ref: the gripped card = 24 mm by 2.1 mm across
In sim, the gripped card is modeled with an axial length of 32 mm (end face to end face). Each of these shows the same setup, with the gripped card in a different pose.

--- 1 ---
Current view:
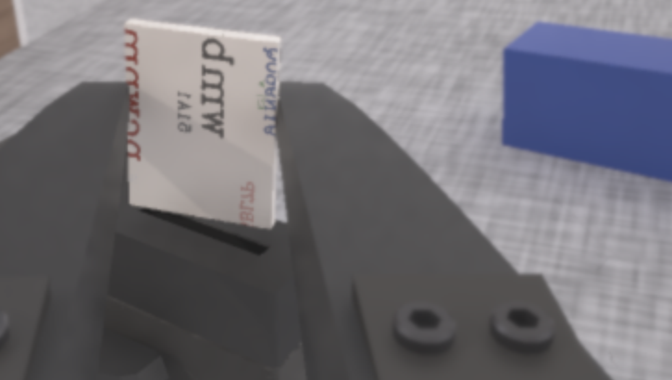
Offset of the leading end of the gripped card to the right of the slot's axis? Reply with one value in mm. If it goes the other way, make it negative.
+0.1
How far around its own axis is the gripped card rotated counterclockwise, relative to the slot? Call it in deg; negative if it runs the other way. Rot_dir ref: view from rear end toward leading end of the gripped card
+18
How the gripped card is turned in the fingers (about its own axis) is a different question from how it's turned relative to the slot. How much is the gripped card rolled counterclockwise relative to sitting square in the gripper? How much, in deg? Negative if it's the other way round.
-18
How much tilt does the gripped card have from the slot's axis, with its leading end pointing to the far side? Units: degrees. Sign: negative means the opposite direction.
0
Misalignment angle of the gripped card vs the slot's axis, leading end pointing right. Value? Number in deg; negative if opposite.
-3
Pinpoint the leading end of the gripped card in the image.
[201, 214]
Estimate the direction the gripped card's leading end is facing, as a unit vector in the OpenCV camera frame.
[-0.01, 0.93, 0.36]

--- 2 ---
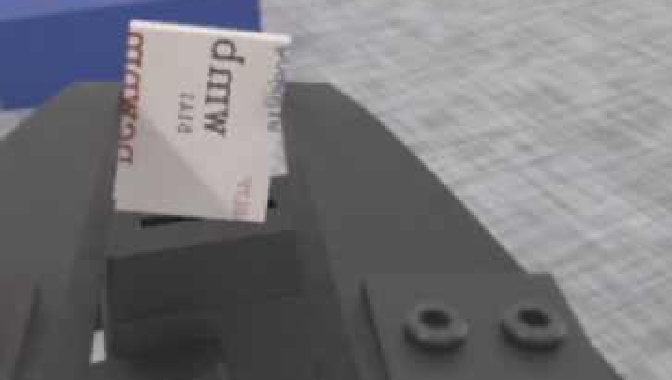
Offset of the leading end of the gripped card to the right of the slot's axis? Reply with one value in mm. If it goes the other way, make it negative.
-3.2
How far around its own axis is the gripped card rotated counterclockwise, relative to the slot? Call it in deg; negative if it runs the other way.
-13
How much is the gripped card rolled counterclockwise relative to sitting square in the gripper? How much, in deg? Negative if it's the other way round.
0
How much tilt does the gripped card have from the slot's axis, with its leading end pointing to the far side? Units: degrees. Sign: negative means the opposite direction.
-2
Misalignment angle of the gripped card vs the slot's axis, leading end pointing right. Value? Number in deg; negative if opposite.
-6
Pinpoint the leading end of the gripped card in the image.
[189, 213]
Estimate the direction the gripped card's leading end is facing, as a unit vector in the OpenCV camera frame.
[-0.11, 0.92, 0.36]

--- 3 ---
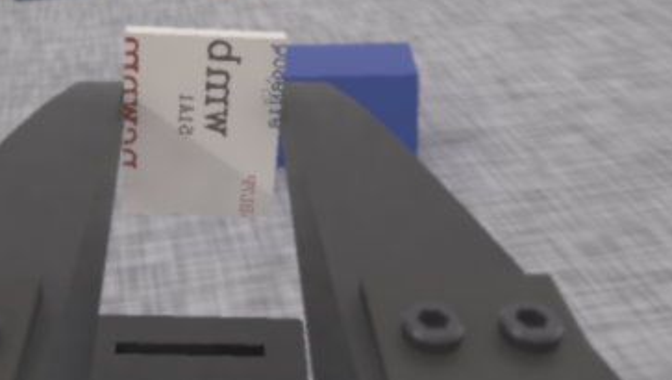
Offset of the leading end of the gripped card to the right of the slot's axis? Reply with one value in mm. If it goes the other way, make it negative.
+1.3
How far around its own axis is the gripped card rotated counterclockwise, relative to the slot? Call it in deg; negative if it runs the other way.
+2
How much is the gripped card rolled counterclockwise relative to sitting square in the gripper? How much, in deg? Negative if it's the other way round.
0
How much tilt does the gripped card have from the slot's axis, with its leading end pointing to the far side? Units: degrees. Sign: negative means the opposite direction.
+2
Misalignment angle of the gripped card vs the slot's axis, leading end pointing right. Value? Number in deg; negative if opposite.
-2
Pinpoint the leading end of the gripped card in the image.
[196, 212]
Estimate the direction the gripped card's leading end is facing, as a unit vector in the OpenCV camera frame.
[-0.06, 0.92, 0.39]

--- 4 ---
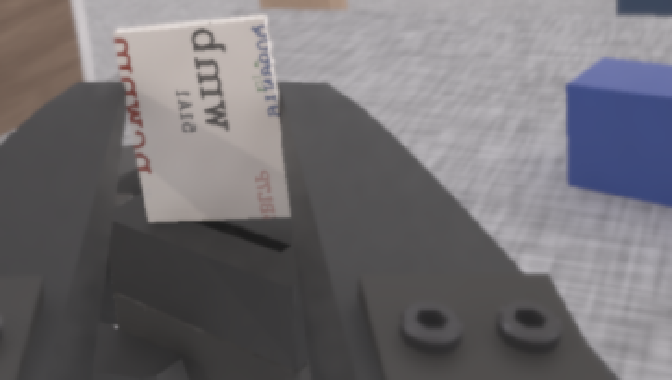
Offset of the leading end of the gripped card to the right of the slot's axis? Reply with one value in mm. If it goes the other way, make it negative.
-0.1
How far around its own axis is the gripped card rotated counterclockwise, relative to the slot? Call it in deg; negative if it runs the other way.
+25
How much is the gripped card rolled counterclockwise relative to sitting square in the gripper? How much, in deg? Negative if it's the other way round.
-15
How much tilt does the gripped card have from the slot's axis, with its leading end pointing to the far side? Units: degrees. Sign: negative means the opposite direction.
-4
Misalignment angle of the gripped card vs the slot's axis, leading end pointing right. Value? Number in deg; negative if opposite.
+5
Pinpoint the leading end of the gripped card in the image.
[221, 217]
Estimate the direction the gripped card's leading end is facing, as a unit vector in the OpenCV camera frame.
[0.15, 0.96, 0.23]

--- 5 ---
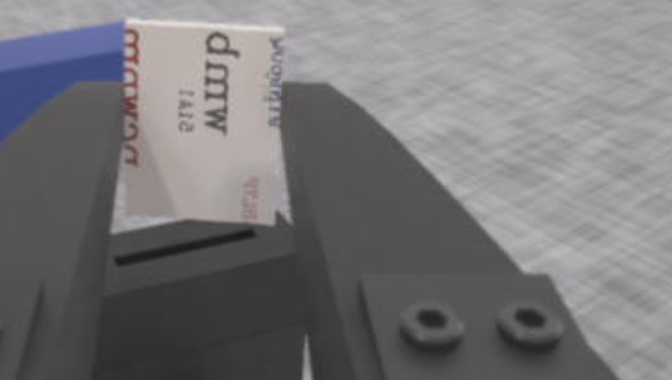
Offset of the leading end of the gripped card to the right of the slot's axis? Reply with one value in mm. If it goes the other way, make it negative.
+2.0
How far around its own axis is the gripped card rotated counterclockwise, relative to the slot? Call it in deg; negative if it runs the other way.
-28
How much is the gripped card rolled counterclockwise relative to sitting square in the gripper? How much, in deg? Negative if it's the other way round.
-7
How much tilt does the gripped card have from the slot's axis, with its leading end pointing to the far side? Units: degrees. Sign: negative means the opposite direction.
-3
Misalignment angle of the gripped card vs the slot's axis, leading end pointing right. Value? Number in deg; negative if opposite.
-1
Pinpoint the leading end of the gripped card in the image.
[199, 217]
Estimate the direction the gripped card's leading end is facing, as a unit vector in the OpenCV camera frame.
[-0.03, 0.96, 0.27]

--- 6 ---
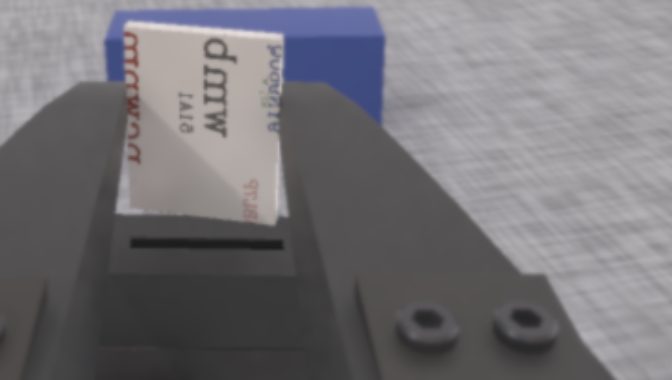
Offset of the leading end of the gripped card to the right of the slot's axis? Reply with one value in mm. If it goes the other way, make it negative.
-1.0
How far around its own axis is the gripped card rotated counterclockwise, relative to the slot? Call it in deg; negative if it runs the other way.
-14
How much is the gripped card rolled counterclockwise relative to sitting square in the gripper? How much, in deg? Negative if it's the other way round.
-13
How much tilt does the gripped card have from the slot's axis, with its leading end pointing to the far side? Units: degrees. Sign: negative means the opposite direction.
0
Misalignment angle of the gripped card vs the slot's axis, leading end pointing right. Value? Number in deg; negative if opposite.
+2
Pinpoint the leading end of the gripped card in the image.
[202, 214]
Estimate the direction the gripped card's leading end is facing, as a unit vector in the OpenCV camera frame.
[-0.01, 0.93, 0.36]
